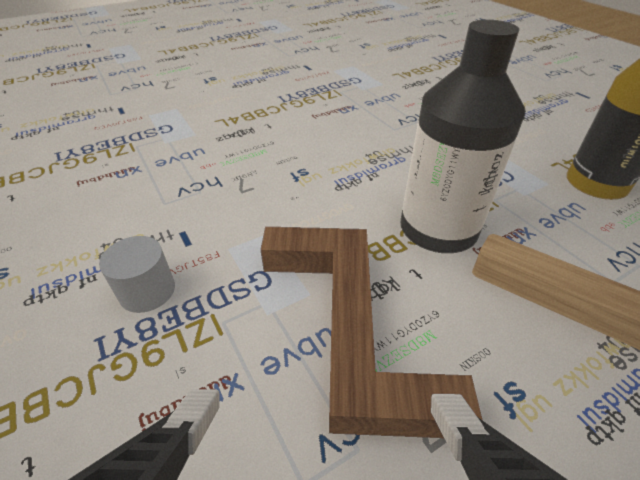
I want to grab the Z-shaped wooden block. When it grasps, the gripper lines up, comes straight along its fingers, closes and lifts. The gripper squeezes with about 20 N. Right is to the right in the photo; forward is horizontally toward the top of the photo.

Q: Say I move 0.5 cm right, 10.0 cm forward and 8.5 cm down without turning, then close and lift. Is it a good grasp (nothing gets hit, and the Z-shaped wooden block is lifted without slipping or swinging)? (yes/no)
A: yes

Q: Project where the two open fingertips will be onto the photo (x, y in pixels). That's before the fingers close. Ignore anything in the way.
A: (275, 308) and (385, 309)

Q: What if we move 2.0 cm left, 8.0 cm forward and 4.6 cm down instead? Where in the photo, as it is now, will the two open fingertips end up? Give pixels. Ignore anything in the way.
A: (222, 296) and (351, 298)

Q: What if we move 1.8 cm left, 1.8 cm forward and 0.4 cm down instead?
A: (183, 358) and (373, 362)

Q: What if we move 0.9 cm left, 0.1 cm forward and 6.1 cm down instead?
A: (223, 455) and (384, 459)

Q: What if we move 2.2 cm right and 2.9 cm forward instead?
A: (287, 328) and (472, 331)

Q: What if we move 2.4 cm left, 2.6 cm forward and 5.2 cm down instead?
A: (198, 393) and (349, 395)

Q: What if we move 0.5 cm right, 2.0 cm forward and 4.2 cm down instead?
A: (254, 397) and (416, 400)

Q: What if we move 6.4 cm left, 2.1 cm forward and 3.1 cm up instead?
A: (20, 296) and (241, 300)

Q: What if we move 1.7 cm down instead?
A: (227, 419) and (422, 423)
